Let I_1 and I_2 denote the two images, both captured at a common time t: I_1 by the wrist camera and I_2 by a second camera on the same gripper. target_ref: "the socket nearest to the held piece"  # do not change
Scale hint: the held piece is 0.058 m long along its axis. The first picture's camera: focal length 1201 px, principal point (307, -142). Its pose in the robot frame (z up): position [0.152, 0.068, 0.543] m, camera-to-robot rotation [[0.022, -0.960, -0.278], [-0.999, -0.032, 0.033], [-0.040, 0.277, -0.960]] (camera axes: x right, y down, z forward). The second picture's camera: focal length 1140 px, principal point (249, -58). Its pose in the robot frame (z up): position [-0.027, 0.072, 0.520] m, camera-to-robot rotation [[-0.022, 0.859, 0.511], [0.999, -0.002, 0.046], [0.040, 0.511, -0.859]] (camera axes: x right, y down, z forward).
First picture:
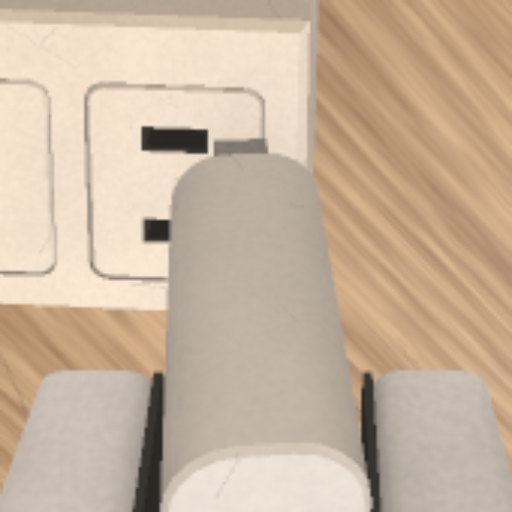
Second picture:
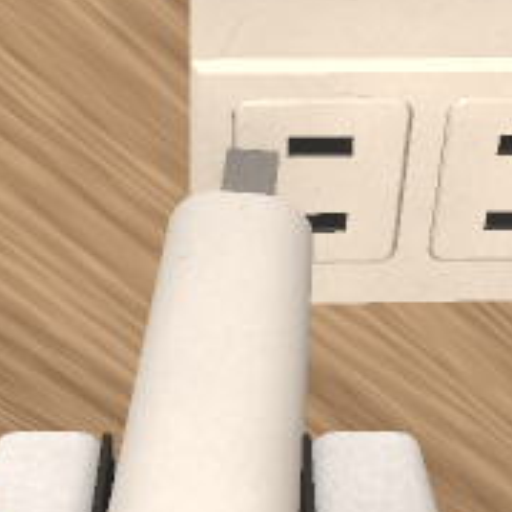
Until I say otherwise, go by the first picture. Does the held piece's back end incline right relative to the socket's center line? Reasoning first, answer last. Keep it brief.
Tip at (240, 189)
30 mm back along its center line: (251, 358)
If it were straight, that would be at (212, 354)
The difference has a component of 39.4 px right
At about 10.15 px/mm, that's 39.4 / 10.15 = 3.9 mm
Its back end leans asin(3.9 / 30) = 7° that way, so its tip points left
=> Yes
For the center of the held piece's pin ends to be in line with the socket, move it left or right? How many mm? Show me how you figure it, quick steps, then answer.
Tip at (240, 189), socket at (175, 186)
Gap along the axis ≈ 0.6 mm
Pushed straight in, it lands at (241, 186)
Its miss has a component of 64.7 px right
Scale that way ≈ 8.13 px/mm
Offset = 64.7 / 8.13 = 8.0 mm
=> 8.0 mm left
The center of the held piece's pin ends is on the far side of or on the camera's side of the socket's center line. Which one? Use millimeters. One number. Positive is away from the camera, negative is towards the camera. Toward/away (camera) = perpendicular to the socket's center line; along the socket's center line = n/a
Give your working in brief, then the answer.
The first picture: tip at (240, 189), socket at (175, 186)
The second picture: tip at (253, 192), socket at (317, 185)
Let g be the gap along the axis, d the offset away from the first picture's camera, and s the offset to the right in the first picture
s ≈ 8.0 mm
In the first picture it looks -1.6 mm out along the axis: 0.54 g + 0.84 d - 0.04 s = -1.6
In the second picture it looks -0.2 mm out along the axis: 0.68 g - 0.69 d - 0.25 s = -0.2
Solving: g = 0.7 mm, d = -2.0 mm
=> -2.0
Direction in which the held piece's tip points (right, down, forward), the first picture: [-0.09, -0.29, 0.95]
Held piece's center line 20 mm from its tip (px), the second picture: (237, 316)
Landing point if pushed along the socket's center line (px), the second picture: (252, 188)
